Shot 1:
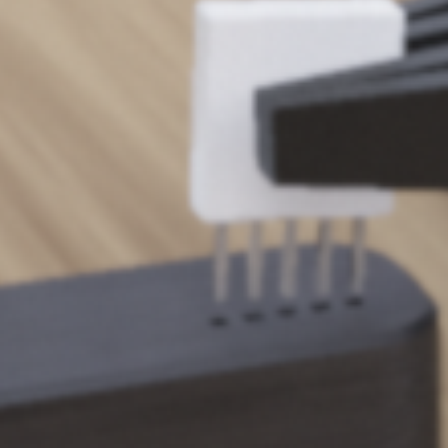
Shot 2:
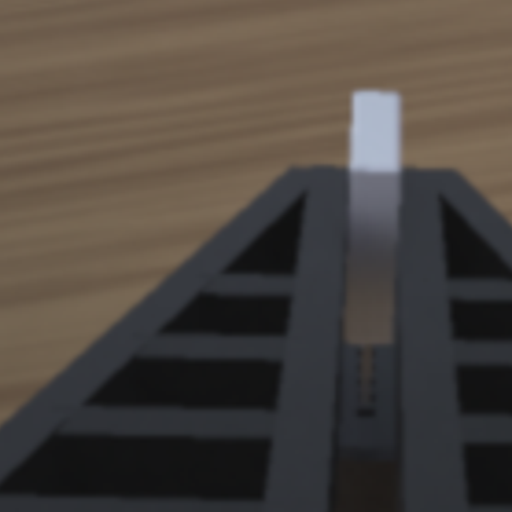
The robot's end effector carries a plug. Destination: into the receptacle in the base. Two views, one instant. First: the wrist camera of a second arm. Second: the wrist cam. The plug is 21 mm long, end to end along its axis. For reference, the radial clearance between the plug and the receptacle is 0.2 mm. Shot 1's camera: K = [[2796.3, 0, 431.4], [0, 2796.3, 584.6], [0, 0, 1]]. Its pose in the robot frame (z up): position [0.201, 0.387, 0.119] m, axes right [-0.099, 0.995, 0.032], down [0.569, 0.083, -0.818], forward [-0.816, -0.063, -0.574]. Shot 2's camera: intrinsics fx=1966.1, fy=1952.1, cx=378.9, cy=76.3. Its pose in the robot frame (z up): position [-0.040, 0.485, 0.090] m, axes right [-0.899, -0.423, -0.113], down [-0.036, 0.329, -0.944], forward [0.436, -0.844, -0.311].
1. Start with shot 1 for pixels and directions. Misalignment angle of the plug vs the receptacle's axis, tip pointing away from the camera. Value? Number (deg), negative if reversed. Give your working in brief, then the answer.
Tip at [288, 294]
20 mm back along its center line: [299, 17]
If it were straight, that would be at [276, 20]
The difference has a component of 3.2 px away from the camera
At about 4.15 px/mm, that's 3.2 / 4.15 = 0.8 mm
Its rear end leans asin(0.8 / 20) = 2° that way, so its tip points towards the camera
=> -2

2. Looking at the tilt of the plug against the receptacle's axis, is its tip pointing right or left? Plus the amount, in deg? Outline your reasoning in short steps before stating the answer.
Tip at [288, 294]
20 mm back along its center line: [299, 17]
If it were straight, that would be at [276, 20]
The difference has a component of 23.1 px right
At about 14.68 px/mm, that's 23.1 / 14.68 = 1.6 mm
Its rear end leans asin(1.6 / 20) = 5° that way, so its tip points left
=> left, 5°

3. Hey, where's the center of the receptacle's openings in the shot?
[287, 311]

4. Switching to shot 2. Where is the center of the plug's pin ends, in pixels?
[365, 367]

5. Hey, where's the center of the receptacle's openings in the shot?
[365, 382]

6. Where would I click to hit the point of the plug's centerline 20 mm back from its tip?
[376, 137]

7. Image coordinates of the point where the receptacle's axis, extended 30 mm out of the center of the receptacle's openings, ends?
[375, 17]

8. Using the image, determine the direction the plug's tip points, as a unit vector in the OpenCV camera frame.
[-0.04, 0.92, 0.39]

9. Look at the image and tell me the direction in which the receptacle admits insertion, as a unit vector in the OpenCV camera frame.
[-0.03, 0.95, 0.31]

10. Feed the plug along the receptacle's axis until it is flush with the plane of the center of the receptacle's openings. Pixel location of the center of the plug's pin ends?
[365, 382]

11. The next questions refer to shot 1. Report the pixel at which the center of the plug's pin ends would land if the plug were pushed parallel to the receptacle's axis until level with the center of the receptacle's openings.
[289, 311]

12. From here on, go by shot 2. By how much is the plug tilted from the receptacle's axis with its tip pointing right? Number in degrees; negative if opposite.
-1
